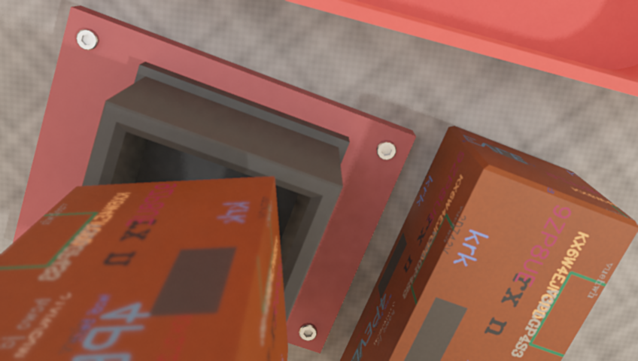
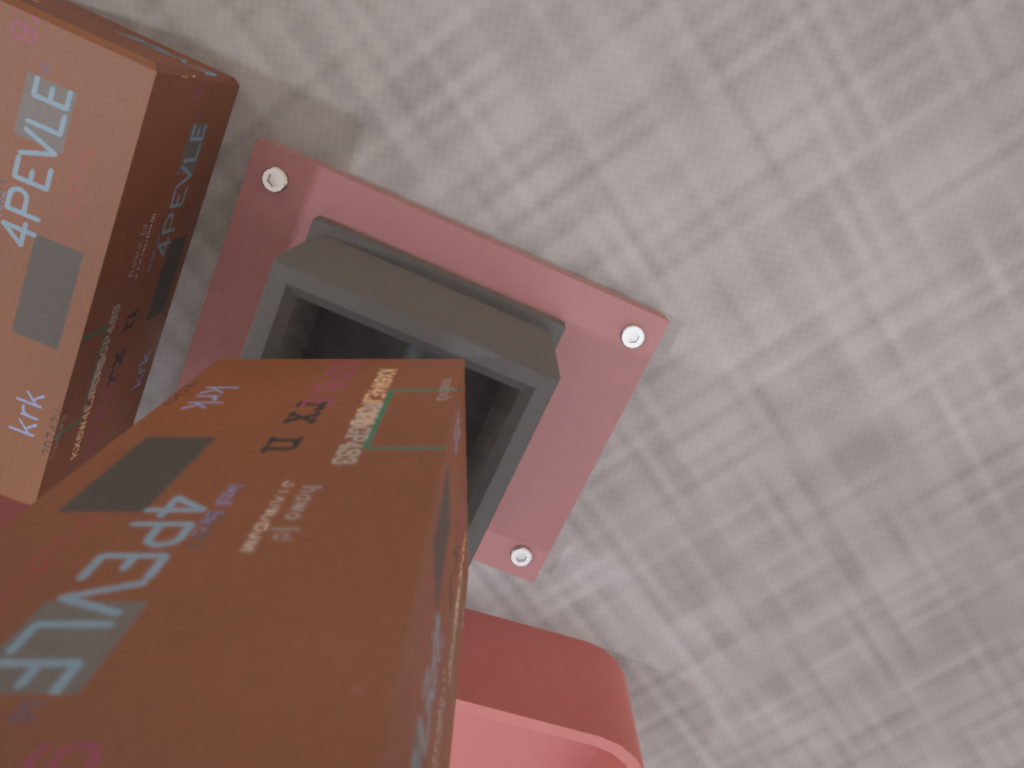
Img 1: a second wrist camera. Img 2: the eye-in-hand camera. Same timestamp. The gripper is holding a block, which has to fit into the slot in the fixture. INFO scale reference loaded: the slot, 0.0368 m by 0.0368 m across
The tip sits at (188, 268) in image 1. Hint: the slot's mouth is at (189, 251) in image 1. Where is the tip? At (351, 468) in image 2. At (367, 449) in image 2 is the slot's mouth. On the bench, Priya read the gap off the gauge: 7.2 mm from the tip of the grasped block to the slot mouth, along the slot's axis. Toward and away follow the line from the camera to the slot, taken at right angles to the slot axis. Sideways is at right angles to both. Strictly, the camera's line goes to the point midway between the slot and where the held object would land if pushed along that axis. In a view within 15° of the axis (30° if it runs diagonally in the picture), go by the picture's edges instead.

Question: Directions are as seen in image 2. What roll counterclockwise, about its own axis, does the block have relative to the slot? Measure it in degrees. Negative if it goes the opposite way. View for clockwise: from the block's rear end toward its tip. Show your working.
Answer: Across its tip, its midline runs from (241, 468) to (460, 468)
Matched to the slot, that would run from (246, 427) to (452, 507)
So it's rolled about 24° counterclockwise
So: 24
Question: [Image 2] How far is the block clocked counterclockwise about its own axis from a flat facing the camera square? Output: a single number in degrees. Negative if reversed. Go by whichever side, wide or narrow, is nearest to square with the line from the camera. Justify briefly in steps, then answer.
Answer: Across its tip, its midline runs from (241, 468) to (460, 468)
Square to the camera, that would run from (247, 422) to (449, 512)
So it's rolled about 27° counterclockwise
So: 27
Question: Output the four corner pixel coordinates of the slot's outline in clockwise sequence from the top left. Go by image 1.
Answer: (123, 133), (311, 200), (248, 356), (74, 300)
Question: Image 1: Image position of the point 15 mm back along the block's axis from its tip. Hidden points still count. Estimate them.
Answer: (169, 310)
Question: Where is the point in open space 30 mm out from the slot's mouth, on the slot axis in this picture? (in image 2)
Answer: (322, 548)
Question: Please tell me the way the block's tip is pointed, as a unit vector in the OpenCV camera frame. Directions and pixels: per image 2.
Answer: [0.00, -0.32, 0.95]
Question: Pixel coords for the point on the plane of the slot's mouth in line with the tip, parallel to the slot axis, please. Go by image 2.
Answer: (360, 449)
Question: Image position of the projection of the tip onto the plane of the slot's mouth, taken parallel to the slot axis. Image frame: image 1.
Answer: (195, 252)
